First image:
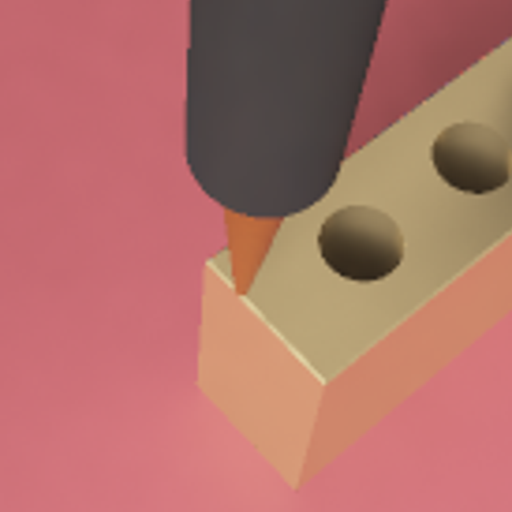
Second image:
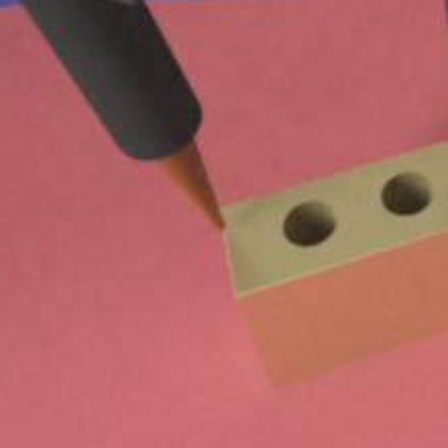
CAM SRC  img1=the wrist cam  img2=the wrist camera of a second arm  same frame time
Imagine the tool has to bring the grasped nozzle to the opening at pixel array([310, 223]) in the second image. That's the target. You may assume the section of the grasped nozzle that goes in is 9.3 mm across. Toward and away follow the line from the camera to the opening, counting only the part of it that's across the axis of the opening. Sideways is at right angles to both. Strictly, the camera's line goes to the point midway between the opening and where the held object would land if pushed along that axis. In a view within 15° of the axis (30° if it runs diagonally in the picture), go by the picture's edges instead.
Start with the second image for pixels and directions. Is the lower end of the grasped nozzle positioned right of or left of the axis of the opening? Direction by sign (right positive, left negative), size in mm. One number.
-16.3

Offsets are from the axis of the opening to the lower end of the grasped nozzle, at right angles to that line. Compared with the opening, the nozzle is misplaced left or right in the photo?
Left

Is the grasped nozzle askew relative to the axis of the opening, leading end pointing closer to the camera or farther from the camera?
Farther

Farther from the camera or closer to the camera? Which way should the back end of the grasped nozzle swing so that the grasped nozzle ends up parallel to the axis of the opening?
Farther

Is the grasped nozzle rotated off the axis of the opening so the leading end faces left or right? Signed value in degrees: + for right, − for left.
4.8

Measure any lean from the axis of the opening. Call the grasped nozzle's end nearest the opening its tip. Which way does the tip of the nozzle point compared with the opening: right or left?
Right
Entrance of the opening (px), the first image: (361, 243)
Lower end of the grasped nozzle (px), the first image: (241, 288)
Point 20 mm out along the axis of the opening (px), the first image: (384, 157)
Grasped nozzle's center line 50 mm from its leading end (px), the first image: (273, 89)
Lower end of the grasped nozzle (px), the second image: (221, 226)
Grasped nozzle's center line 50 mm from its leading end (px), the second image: (137, 88)
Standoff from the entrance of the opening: 2.2 mm
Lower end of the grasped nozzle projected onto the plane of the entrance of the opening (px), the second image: (223, 232)
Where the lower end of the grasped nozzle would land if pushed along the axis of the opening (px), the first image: (240, 296)

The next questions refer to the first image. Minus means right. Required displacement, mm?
-13.4 mm

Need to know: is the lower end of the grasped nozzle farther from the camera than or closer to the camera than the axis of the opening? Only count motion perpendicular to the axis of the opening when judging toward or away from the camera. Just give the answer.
Closer

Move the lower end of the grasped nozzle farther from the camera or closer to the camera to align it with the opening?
Farther
